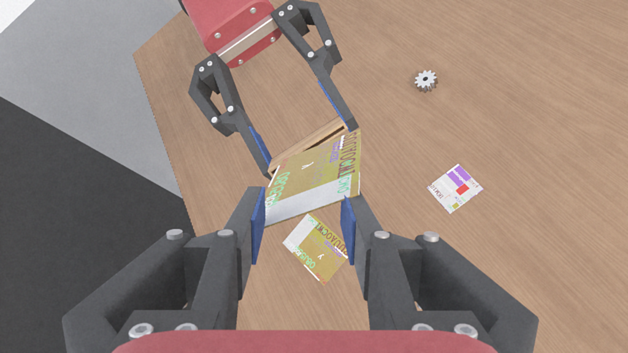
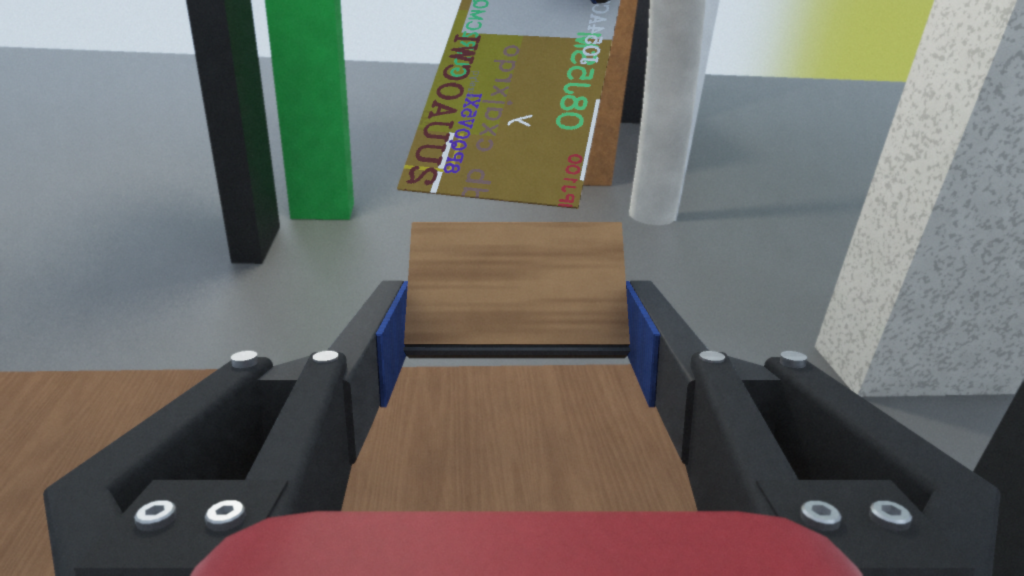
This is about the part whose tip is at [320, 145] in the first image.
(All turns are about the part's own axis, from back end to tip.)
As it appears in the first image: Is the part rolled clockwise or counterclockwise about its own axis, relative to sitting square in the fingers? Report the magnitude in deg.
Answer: Counterclockwise, 26 deg
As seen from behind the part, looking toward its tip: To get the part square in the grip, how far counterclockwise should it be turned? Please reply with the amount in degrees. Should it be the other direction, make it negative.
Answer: -26
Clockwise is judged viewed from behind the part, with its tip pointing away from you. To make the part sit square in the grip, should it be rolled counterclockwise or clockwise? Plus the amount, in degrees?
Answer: Clockwise, 26 deg
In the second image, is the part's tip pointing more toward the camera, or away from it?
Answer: Toward
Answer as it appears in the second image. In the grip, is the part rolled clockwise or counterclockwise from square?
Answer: Clockwise
